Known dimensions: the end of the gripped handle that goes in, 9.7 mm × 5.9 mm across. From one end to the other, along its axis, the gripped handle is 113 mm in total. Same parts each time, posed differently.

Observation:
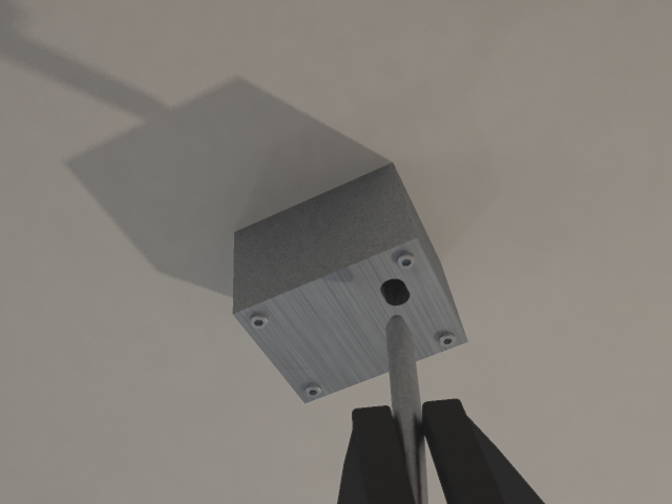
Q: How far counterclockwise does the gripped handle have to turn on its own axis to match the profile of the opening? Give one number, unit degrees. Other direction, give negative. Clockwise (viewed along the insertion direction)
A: -2
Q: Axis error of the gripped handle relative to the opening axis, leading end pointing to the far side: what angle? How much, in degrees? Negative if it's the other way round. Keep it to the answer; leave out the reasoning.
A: 2
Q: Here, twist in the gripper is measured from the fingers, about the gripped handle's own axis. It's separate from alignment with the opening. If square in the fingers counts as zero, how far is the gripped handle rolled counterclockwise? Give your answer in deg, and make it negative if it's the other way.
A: 25
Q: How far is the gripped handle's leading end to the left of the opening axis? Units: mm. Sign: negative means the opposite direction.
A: 1.2
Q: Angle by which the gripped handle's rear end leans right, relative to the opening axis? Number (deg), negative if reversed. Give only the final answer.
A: -6
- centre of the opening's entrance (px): (395, 292)
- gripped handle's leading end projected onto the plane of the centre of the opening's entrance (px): (391, 295)

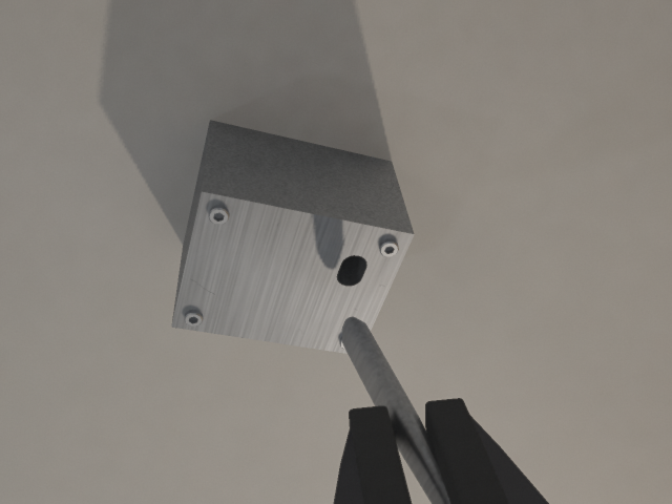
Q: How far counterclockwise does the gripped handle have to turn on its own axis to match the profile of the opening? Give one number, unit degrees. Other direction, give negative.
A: 0
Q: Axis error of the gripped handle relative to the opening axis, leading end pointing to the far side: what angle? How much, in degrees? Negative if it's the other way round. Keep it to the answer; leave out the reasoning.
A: -6
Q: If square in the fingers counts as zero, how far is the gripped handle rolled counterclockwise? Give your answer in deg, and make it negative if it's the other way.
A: -20
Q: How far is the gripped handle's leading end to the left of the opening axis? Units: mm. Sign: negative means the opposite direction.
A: 3.2
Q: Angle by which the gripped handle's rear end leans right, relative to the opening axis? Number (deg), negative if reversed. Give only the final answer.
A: 15
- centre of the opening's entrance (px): (351, 271)
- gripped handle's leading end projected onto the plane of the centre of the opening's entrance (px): (345, 299)

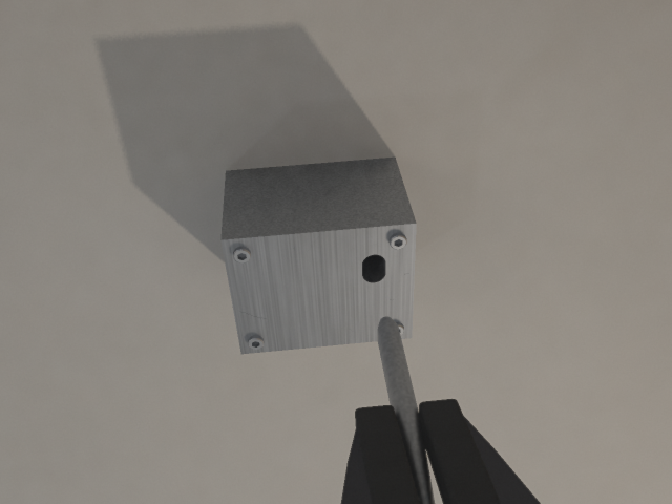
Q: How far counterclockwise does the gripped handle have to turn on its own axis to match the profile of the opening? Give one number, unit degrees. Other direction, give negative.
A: 0
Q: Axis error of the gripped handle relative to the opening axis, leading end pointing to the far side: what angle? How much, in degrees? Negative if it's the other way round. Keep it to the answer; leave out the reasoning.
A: 0
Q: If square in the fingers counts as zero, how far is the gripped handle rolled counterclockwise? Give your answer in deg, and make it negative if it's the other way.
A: 0
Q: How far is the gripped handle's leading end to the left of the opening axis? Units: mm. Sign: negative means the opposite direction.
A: 0.0
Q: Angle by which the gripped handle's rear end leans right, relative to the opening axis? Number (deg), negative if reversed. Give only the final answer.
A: 0
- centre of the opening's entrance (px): (374, 269)
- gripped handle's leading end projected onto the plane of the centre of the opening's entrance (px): (374, 269)

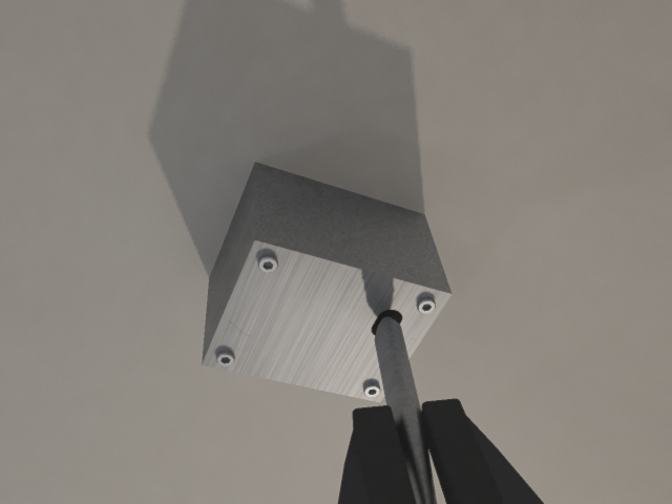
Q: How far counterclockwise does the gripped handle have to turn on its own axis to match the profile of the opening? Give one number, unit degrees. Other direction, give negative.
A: 0
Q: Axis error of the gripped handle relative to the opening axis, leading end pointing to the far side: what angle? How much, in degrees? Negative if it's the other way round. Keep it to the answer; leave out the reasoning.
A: 0
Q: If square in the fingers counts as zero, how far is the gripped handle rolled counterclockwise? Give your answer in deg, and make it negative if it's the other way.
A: -25
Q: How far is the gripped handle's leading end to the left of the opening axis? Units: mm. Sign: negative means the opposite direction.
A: 0.3
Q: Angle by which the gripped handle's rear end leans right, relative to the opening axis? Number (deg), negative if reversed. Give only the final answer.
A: 0
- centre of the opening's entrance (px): (386, 323)
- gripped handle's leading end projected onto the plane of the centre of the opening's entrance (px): (384, 318)
